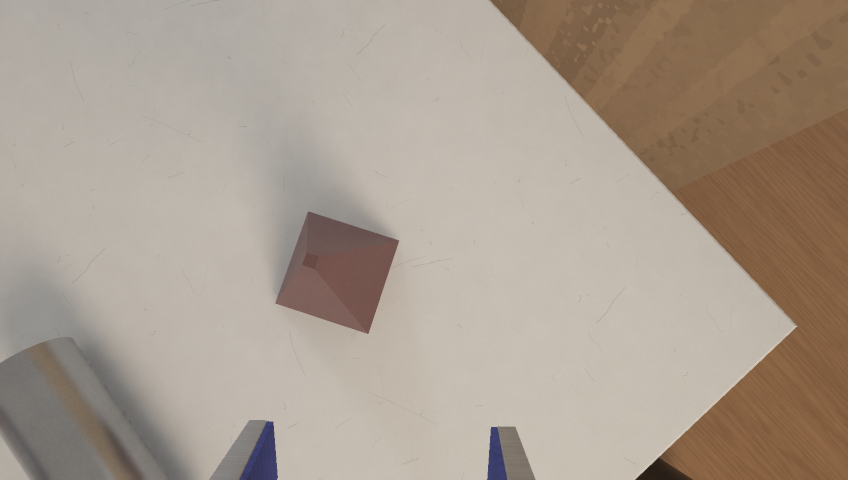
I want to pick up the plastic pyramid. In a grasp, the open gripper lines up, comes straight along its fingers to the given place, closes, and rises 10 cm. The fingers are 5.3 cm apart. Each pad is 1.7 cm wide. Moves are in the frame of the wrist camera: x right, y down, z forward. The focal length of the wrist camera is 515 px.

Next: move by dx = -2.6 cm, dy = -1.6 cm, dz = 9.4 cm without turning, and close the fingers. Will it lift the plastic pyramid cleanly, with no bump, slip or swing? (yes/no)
no

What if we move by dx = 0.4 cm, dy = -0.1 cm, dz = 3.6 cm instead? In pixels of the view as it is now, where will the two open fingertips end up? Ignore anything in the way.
(320, 400) and (486, 405)

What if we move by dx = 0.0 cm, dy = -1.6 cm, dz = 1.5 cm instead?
(291, 369) and (481, 374)
